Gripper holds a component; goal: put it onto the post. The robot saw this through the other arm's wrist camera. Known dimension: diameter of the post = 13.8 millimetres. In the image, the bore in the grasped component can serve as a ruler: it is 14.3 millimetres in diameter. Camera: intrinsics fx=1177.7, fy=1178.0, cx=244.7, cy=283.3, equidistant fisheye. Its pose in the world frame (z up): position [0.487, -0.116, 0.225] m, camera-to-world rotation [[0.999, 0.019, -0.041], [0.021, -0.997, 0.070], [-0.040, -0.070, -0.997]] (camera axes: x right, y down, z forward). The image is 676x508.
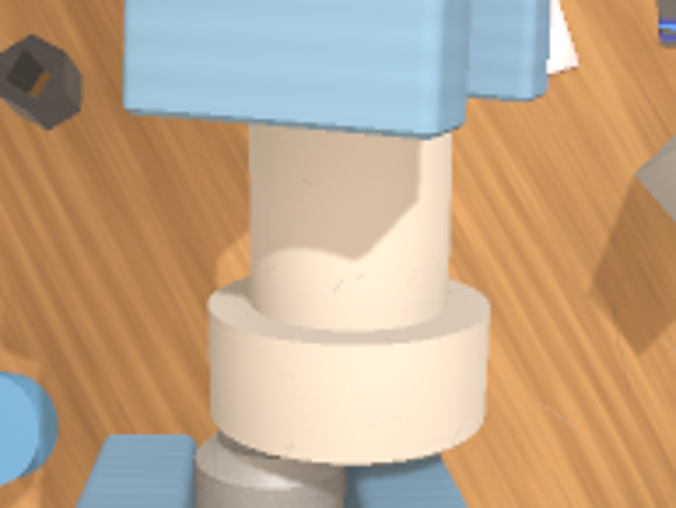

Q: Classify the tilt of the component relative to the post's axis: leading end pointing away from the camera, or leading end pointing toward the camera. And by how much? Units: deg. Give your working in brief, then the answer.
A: If it were straight, the component would be seen about 69° from end-on
It's seen about 69° from end-on
Its rear end leans 69 - 69 = 0°
Answer: 0 degrees
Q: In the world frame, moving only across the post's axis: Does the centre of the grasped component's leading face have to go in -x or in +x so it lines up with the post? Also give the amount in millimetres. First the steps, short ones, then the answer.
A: Move right ≈ -6.9 mm, along [1.00, -0.01, 0.02]
Move away from the camera ≈ -1.4 mm, along [0.02, 0.33, -0.94]
x: -6.9 × 1.0 + -1.4 × 0.02 = -6.9 mm
Answer: -x, 6.9 mm
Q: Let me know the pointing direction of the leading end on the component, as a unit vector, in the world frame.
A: [0.02, -0.94, -0.33]
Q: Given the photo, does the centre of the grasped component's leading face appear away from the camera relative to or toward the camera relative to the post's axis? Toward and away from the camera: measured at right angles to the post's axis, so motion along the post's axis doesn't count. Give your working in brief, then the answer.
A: Leading end at [347, 411], post at [270, 436]
Gap along the axis ≈ 2.1 mm
Pushed straight on, it lands at [346, 432]
Its miss has a component of 5.8 px away from the camera
Scale that way ≈ 4.18 px/mm
Offset = 5.8 / 4.18 = 1.4 mm
Answer: away
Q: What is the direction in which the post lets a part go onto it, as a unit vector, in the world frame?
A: [0.00, -0.94, -0.33]
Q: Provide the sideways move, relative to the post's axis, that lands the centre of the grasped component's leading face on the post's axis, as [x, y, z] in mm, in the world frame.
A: [-6.9, -0.4, 1.2]
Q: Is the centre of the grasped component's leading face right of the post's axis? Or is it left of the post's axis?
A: right
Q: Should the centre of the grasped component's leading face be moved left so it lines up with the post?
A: yes
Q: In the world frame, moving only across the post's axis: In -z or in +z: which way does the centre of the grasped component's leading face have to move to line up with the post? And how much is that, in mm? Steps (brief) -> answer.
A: Move right ≈ -6.9 mm, along [1.00, -0.01, 0.02]
Move away from the camera ≈ -1.4 mm, along [0.02, 0.33, -0.94]
z: -6.9 × 0.02 + -1.4 × -0.94 = 1.2 mm
Answer: +z, 1.2 mm
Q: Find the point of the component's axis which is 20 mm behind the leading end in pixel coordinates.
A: [350, 195]
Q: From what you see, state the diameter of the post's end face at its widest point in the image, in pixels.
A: 107 px
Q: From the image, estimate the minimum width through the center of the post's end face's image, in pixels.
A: 41 px
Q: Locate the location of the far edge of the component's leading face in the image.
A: [344, 366]
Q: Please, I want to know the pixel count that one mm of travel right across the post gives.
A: 11.0
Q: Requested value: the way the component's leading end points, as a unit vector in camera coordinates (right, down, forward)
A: [0.01, 0.96, 0.26]
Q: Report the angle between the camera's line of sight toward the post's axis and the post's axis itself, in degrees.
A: 67 degrees
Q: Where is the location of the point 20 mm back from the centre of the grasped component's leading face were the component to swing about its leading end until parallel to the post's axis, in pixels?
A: [354, 195]
